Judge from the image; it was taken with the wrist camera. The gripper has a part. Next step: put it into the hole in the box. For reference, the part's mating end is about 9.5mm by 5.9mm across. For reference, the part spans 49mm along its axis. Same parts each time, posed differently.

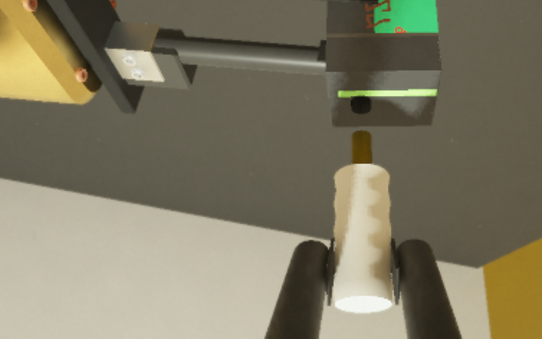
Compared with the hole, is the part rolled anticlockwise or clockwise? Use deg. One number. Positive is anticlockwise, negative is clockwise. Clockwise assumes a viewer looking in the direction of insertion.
0
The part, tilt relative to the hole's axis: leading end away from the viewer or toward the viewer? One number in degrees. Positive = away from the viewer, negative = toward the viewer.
0
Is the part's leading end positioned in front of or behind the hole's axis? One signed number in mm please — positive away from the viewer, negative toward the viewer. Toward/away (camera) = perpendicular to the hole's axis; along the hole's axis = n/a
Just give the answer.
0
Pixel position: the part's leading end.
(361, 138)
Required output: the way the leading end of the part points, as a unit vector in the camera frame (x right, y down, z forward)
[-0.01, -0.89, 0.46]

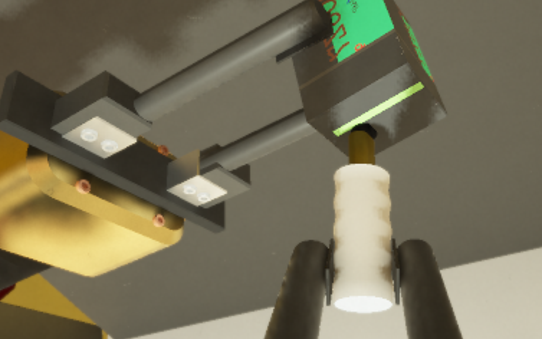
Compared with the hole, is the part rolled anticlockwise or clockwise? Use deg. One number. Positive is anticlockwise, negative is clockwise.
-3
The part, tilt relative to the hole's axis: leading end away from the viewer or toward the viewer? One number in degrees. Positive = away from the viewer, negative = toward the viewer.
-5
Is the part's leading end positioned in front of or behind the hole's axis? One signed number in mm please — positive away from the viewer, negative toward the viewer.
+1
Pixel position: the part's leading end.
(361, 138)
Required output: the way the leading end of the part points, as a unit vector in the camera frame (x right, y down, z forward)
[0.00, -0.89, 0.46]

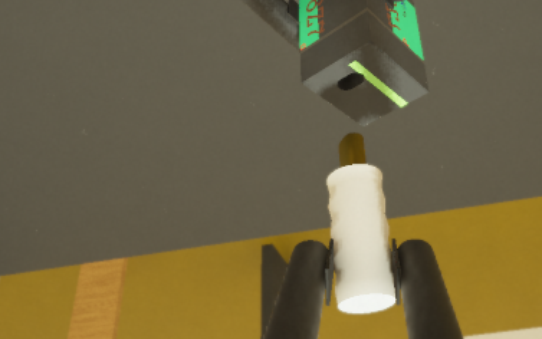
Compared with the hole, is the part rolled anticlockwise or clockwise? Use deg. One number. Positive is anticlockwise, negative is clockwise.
+26
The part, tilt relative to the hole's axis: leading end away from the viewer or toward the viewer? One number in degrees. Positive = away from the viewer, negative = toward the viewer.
-1
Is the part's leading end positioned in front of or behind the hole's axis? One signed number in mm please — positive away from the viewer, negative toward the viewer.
-2
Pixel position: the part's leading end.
(350, 141)
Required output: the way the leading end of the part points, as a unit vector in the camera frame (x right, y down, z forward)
[-0.09, -0.87, 0.49]

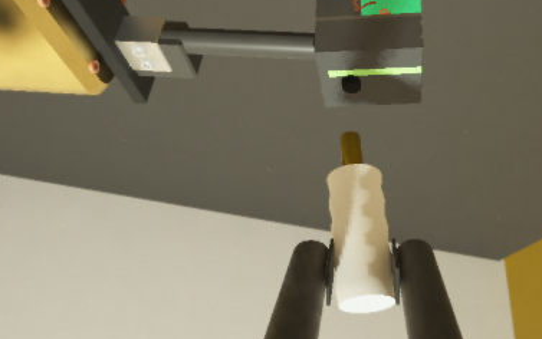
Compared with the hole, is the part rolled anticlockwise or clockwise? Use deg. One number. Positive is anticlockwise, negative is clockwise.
+2
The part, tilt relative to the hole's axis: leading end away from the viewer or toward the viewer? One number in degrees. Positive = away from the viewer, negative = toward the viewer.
+1
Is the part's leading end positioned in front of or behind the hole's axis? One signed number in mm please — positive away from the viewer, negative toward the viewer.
-5
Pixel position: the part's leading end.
(350, 139)
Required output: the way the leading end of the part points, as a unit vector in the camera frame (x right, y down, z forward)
[-0.09, -0.88, 0.47]

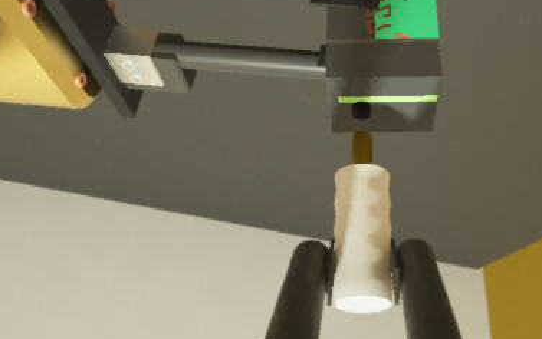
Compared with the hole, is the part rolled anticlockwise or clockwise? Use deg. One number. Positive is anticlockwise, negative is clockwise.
0
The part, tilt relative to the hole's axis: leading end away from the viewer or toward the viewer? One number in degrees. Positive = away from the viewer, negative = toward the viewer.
0
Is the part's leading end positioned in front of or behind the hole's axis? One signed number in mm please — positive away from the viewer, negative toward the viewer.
0
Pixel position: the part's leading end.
(361, 138)
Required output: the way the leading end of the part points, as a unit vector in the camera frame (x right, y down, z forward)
[0.00, -0.89, 0.46]

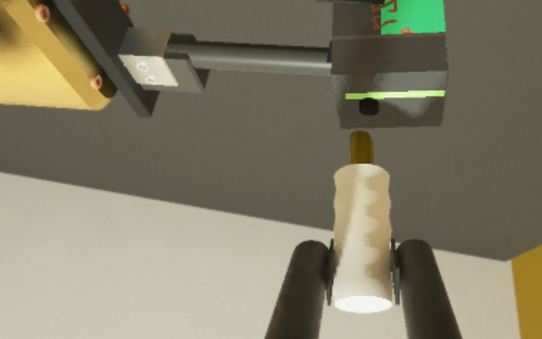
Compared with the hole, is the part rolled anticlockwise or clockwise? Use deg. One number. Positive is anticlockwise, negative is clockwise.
+12
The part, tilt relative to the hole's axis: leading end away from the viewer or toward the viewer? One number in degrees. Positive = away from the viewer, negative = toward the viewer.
+1
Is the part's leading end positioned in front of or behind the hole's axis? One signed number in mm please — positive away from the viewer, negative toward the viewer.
+1
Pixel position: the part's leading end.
(361, 138)
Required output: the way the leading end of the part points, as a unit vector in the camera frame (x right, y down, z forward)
[0.00, -0.89, 0.46]

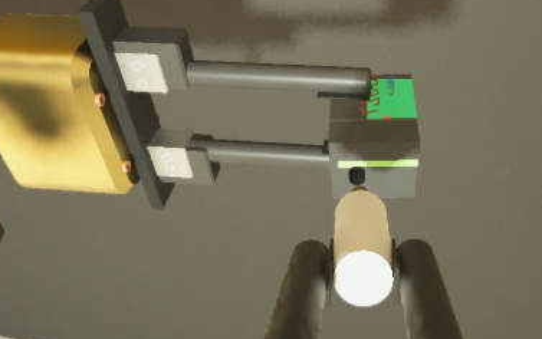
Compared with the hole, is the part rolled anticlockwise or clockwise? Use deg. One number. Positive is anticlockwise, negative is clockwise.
+6
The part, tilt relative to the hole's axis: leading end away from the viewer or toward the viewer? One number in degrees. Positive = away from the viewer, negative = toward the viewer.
+22
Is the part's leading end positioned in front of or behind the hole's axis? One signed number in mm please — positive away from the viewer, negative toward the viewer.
-13
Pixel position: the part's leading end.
(360, 198)
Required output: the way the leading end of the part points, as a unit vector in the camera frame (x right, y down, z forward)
[-0.01, -0.36, 0.93]

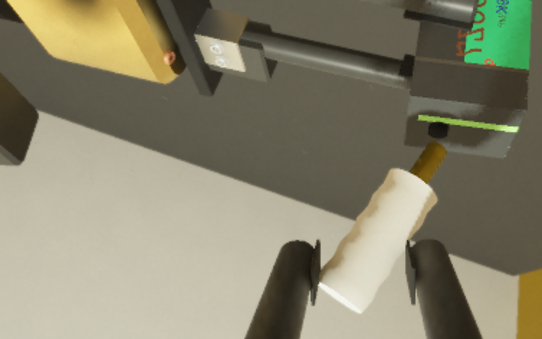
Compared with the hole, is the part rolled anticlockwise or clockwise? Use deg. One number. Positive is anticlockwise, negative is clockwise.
-2
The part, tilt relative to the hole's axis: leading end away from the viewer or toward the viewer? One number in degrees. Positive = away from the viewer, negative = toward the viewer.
-4
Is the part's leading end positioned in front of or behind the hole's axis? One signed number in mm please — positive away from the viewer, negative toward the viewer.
-8
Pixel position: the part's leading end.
(437, 150)
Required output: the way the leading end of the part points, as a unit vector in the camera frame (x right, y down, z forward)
[0.56, -0.78, 0.28]
